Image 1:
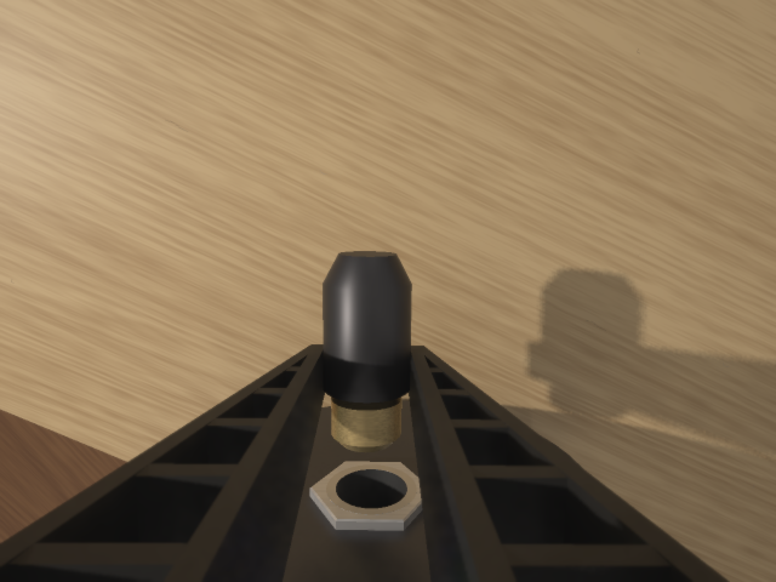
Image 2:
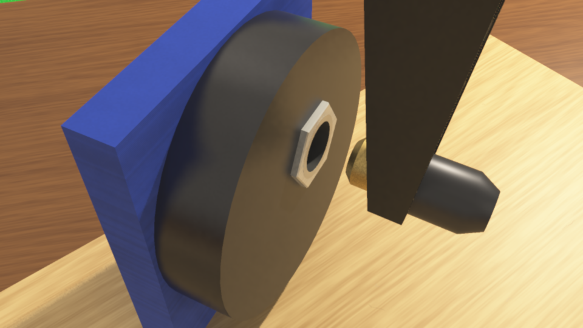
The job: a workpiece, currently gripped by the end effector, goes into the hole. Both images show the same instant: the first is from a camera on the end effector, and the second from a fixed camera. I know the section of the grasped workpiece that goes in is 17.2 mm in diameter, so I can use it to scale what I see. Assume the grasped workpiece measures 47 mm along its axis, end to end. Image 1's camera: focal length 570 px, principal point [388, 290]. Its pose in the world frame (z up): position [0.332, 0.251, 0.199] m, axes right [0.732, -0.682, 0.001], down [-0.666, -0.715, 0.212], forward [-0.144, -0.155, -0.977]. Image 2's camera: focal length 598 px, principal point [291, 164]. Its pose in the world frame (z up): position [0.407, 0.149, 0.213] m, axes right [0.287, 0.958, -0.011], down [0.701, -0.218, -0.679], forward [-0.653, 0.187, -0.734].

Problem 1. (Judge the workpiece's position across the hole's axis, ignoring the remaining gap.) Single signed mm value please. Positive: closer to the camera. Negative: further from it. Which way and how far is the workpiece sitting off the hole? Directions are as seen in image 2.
-1.6
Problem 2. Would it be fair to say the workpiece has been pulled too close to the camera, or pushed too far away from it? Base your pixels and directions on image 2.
pushed
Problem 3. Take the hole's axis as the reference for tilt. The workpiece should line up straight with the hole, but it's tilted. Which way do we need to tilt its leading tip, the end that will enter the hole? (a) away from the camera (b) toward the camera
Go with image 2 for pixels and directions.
a
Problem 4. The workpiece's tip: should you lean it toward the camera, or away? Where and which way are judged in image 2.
away
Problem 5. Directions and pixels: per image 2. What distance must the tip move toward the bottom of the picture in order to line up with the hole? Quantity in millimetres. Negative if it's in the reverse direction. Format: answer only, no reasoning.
0.5
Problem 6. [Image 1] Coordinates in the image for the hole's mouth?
[371, 487]
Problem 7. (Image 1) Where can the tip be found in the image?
[366, 441]
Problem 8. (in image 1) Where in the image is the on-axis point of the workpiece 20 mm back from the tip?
[366, 363]
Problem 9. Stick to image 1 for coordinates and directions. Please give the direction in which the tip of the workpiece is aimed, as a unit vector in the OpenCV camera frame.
[-0.01, 0.99, 0.16]
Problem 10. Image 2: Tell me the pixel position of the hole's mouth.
[318, 146]
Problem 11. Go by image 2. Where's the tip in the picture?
[353, 157]
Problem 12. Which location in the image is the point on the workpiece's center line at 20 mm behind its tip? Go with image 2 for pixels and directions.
[410, 179]
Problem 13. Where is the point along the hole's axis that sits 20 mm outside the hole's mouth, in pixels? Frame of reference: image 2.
[374, 166]
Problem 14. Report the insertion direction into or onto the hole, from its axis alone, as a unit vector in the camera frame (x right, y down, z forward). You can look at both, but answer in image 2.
[-0.89, -0.33, 0.32]
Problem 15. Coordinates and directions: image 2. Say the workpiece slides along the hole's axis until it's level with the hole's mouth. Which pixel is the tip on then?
[320, 145]
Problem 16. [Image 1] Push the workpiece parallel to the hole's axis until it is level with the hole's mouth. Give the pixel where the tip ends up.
[365, 485]
